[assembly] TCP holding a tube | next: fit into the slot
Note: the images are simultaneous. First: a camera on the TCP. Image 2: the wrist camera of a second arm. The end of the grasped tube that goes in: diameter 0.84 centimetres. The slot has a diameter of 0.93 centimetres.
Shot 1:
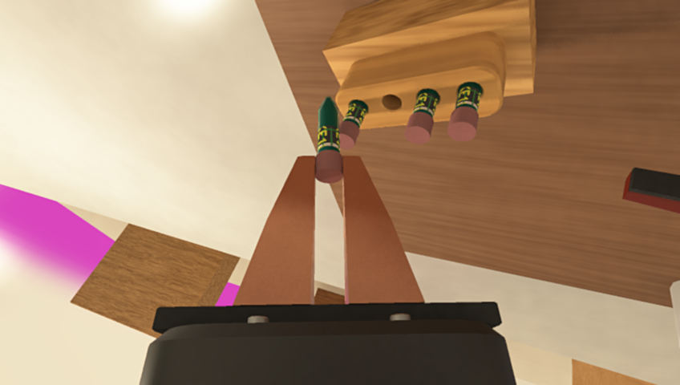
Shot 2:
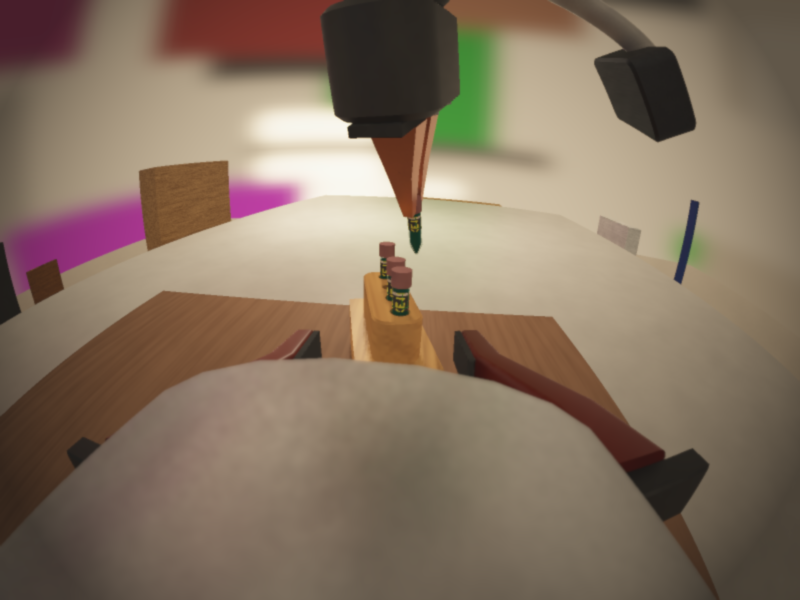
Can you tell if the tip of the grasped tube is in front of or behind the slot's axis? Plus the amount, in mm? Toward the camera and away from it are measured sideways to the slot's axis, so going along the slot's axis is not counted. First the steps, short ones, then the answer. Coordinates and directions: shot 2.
Shot 2: tip at [416, 253], slot at [390, 286]
Shot 1: tip at [328, 97], slot at [391, 103]
Let g be the gap along the axis, d the offset away from shot 2's camera, and s the offset to the right in shot 2
s ≈ 15.4 mm
In shot 2 it looks 21.9 mm out along the axis: 0.93 g + 0.37 d - 0.02 s = 21.9
In shot 1 it looks -25.7 mm across the axis (right is positive): -0.92 d - 0.4 s = -25.7
Solving: g = 15.4 mm, d = 21.2 mm
So: 21.2 mm behind

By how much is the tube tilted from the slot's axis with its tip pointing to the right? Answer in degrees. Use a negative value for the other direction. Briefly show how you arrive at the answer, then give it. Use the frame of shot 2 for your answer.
Tip at [416, 253]
20 mm back along its center line: [414, 227]
If it were straight, that would be at [418, 223]
The difference has a component of 3.6 px to the left
At about 1.61 px/mm, that's 3.6 / 1.61 = 2.2 mm
Its back end leans asin(2.2 / 20) = 6° that way, so its tip points to the right
So: 6

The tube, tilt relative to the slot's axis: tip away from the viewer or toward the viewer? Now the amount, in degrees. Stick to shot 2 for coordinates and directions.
19° away

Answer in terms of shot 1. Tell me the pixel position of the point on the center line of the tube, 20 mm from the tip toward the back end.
[328, 134]

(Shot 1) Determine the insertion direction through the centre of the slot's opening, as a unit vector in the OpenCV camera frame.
[0.33, -0.80, 0.50]

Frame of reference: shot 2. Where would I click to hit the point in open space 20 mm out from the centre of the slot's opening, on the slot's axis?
[391, 254]

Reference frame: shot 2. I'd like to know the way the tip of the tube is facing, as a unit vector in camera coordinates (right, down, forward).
[0.08, 0.74, 0.66]

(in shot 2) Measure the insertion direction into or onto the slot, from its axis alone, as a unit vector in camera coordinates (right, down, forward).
[-0.04, 0.92, 0.38]

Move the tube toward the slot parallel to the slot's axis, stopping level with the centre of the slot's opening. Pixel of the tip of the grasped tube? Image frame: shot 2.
[415, 275]

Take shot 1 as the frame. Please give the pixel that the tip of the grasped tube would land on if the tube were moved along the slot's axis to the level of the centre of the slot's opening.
[340, 74]
